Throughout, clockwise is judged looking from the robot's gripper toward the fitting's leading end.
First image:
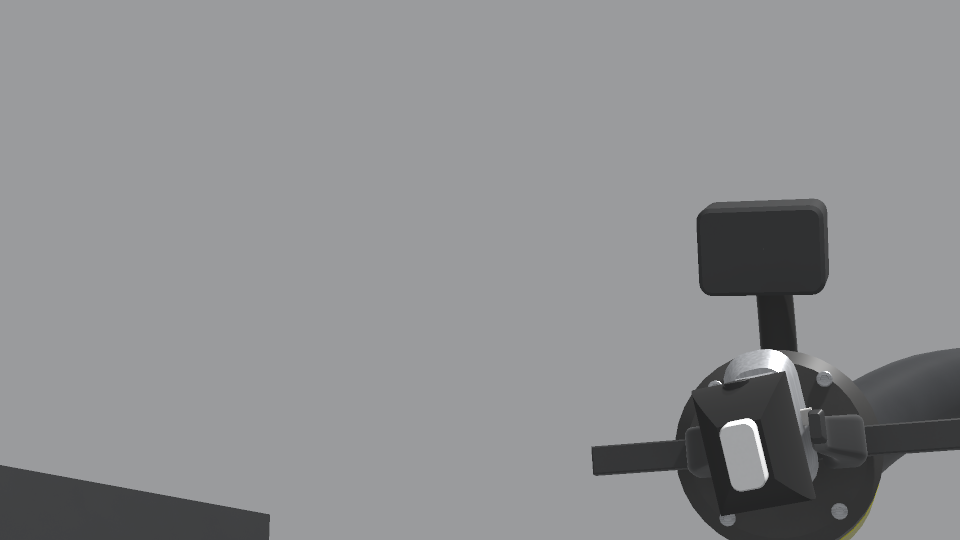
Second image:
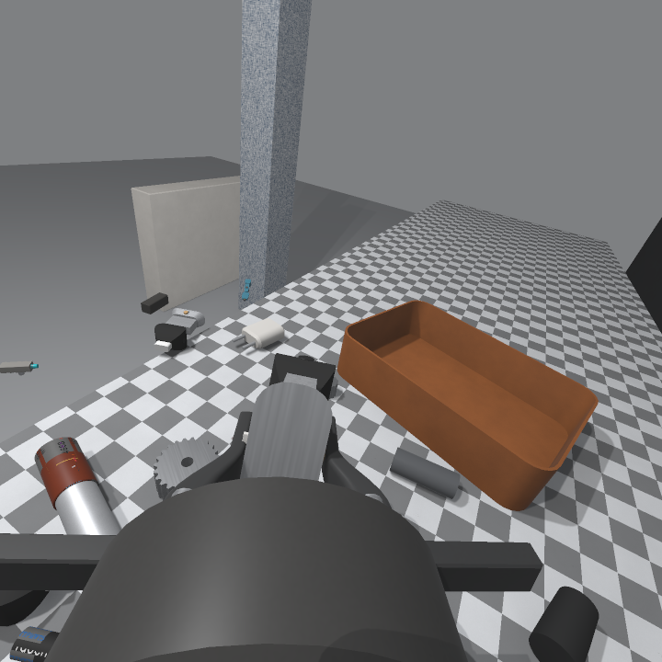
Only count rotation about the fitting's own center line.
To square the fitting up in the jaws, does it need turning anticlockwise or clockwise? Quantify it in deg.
7 deg anticlockwise
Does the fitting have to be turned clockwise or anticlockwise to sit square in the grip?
anticlockwise
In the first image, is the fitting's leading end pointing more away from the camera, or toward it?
toward
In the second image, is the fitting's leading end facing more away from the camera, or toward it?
away
